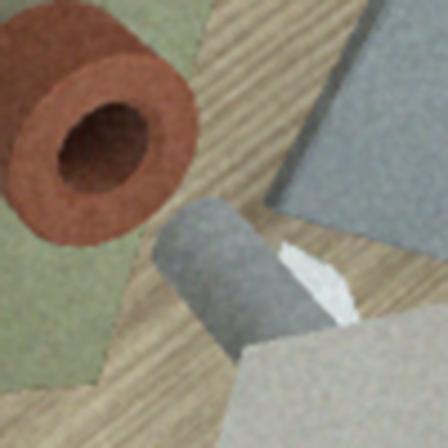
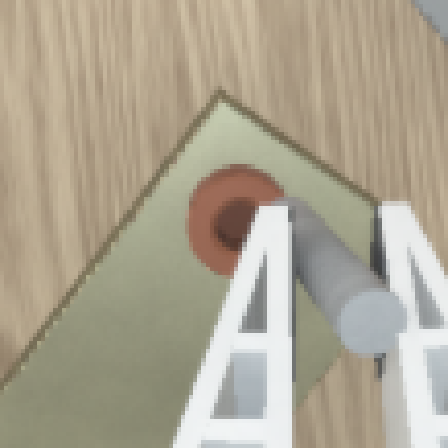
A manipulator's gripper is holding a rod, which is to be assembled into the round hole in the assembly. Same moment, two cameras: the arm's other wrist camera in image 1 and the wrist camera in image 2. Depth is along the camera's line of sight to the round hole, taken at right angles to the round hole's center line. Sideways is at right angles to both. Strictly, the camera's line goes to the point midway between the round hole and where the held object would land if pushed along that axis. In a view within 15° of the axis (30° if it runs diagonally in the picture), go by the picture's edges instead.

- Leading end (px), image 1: [195, 237]
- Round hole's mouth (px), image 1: [109, 154]
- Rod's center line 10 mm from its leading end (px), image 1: [261, 315]
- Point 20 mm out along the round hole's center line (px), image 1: [240, 285]
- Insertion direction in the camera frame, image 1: [-0.54, -0.34, 0.77]
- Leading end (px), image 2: [288, 221]
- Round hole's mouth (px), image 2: [241, 228]
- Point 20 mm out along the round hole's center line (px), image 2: [247, 260]
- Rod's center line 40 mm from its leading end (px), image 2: [356, 302]
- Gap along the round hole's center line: 6.0 mm
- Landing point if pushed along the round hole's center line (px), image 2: [285, 213]
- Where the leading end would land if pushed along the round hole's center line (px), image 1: [158, 201]

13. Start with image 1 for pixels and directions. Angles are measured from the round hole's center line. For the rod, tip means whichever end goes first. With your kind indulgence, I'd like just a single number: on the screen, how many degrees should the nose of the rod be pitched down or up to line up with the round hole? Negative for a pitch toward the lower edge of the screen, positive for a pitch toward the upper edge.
-3°

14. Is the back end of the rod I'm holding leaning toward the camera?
No.

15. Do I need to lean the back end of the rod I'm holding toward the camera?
Yes.

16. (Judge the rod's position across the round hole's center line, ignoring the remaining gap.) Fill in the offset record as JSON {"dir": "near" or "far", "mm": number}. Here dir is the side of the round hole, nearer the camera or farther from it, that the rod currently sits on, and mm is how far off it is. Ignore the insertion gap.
{"dir": "far", "mm": 7.4}

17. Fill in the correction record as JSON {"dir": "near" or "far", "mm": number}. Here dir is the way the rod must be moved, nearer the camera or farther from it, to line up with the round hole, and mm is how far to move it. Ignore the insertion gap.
{"dir": "near", "mm": 7.4}
